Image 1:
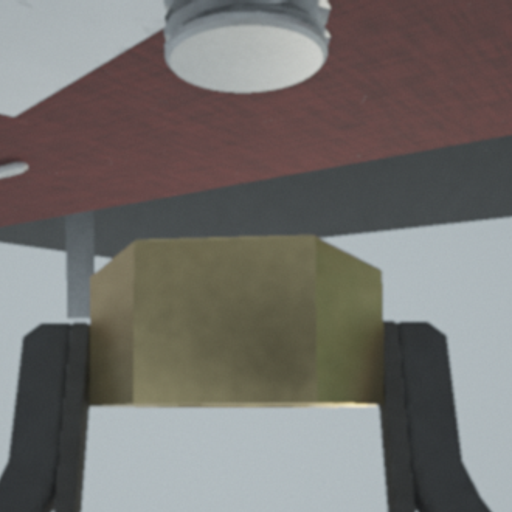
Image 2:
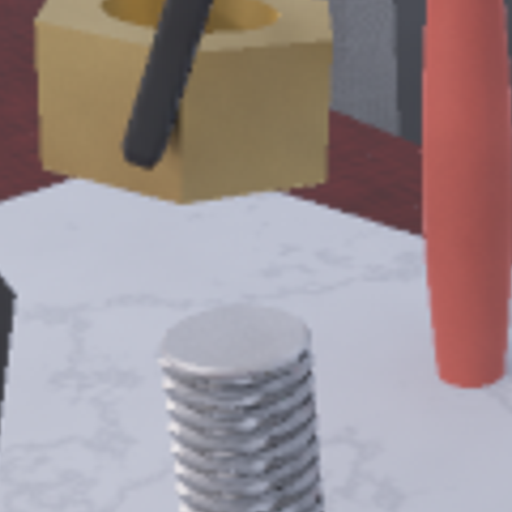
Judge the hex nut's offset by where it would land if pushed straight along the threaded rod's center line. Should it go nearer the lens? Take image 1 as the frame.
Yes
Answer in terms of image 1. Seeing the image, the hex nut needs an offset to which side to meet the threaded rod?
The right
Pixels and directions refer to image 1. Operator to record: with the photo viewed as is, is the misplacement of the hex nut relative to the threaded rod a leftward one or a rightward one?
Leftward
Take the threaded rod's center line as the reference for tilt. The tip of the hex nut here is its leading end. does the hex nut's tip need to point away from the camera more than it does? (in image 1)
no
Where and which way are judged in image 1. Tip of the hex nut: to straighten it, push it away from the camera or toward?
Toward
